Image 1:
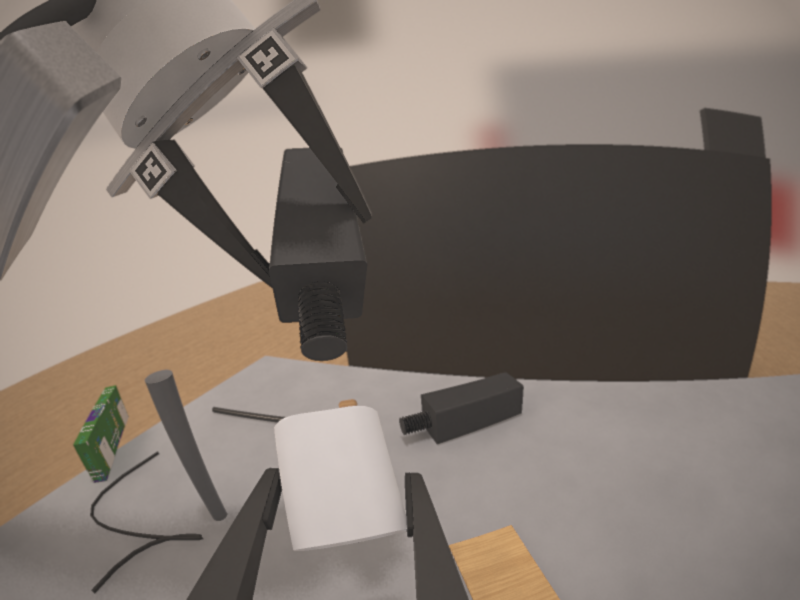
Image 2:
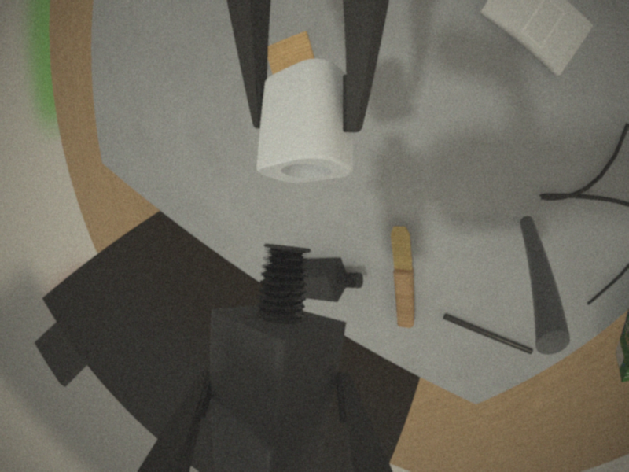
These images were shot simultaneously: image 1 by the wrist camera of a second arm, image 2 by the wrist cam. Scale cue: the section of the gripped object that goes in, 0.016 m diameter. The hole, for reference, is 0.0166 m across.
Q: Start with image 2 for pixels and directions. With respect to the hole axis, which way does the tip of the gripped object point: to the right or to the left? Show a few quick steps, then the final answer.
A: Tip at (287, 246)
50 mm back along its center line: (272, 387)
If it were straight, that would be at (284, 388)
The difference has a component of 11.7 px to the left
At about 2.87 px/mm, that's 11.7 / 2.87 = 4.1 mm
Its back end leans asin(4.1 / 50) = 5° that way, so its tip points to the right
So: Right
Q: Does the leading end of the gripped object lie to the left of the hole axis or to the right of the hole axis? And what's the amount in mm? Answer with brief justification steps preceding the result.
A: Tip at (287, 246), hole at (306, 171)
Gap along the axis ≈ 24.6 mm
Pushed straight in, it lands at (290, 171)
Its miss has a component of 15.3 px to the left
Scale that way ≈ 3.02 px/mm
Offset = 15.3 / 3.02 = 5.1 mm
So: 5.1 mm left
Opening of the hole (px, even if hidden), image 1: (322, 425)
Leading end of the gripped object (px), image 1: (324, 350)
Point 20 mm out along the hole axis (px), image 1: (313, 368)
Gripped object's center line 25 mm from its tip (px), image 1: (319, 291)
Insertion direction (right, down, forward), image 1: [0.26, 0.74, -0.62]
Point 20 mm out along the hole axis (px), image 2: (304, 232)
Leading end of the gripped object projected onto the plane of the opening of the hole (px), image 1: (337, 420)
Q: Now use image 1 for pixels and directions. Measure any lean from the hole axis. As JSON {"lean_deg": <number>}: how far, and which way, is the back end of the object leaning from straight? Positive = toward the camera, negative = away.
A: {"lean_deg": 3}
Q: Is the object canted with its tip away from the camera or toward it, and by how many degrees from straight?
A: Tip away from the camera, 3°
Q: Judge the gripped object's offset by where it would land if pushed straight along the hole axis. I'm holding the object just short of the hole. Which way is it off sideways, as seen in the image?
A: Right.
